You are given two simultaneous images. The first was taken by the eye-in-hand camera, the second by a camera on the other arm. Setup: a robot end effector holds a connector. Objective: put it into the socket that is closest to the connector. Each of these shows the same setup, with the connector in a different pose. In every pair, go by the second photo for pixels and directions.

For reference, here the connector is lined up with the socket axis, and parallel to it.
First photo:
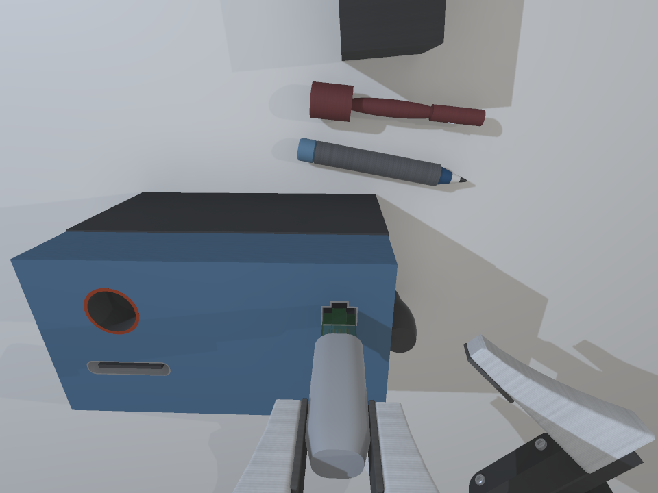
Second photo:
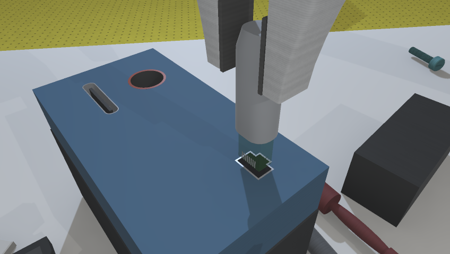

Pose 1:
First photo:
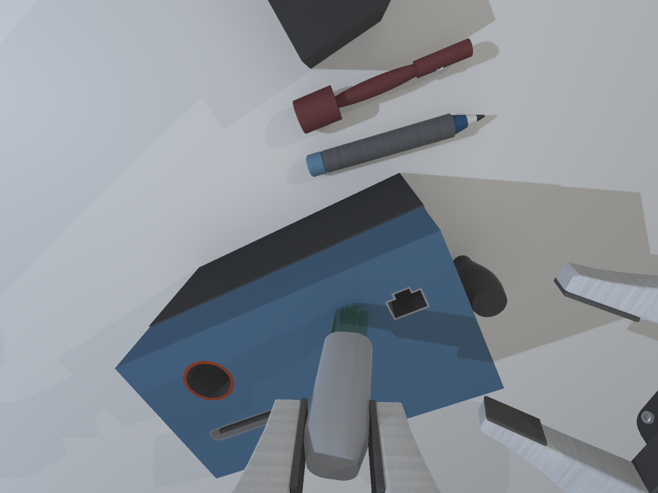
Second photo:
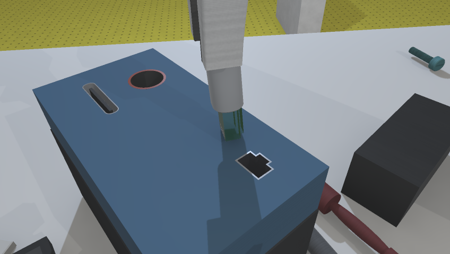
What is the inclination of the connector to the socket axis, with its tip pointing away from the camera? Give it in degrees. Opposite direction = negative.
-4.9

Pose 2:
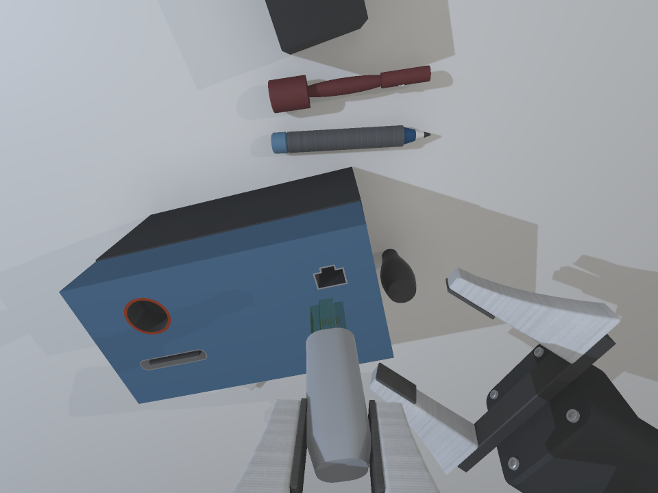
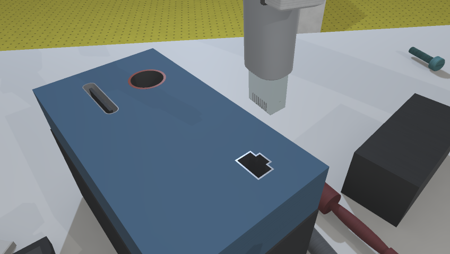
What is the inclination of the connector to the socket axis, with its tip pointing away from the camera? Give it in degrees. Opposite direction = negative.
4.9

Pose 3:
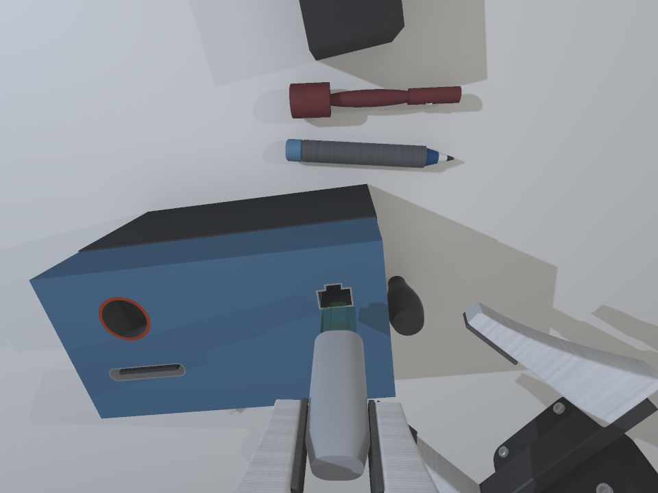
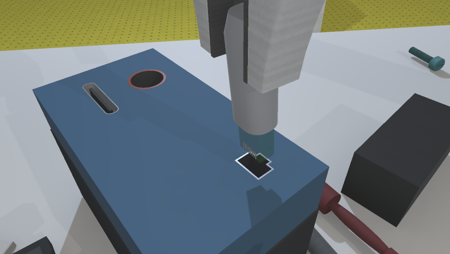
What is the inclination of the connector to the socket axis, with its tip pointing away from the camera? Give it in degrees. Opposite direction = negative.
3.7

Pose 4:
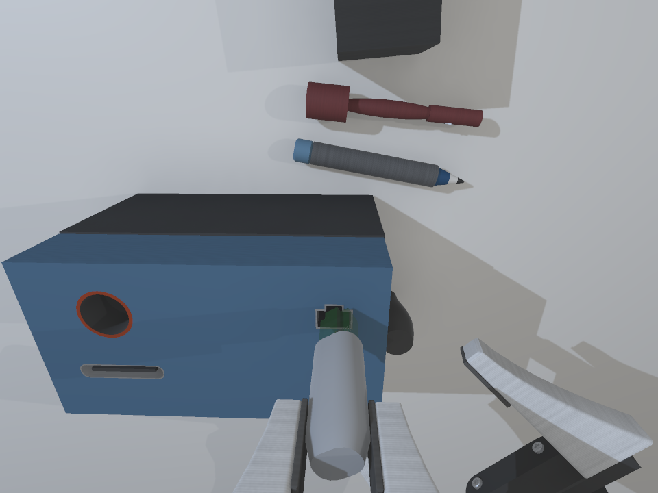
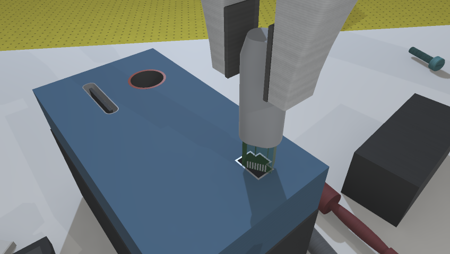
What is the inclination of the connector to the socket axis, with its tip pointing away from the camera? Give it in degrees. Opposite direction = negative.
0.0

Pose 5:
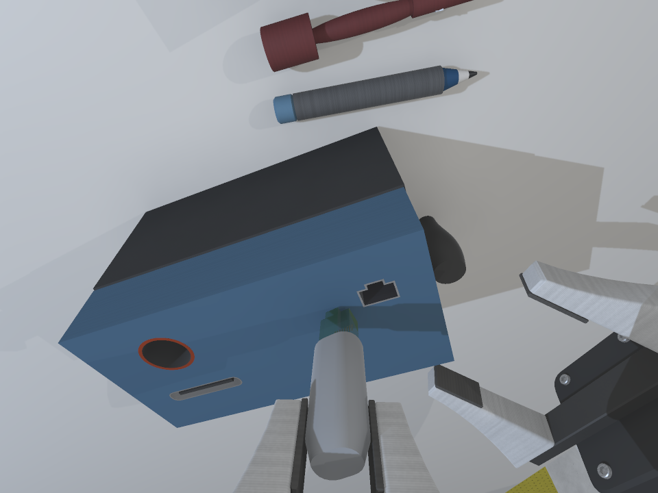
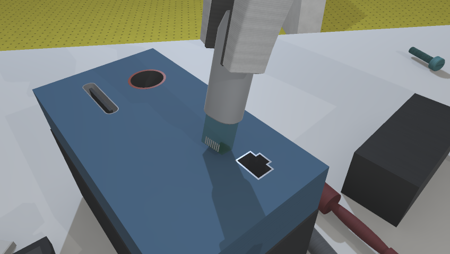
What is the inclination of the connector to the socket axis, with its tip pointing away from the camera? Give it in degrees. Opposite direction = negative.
-9.7
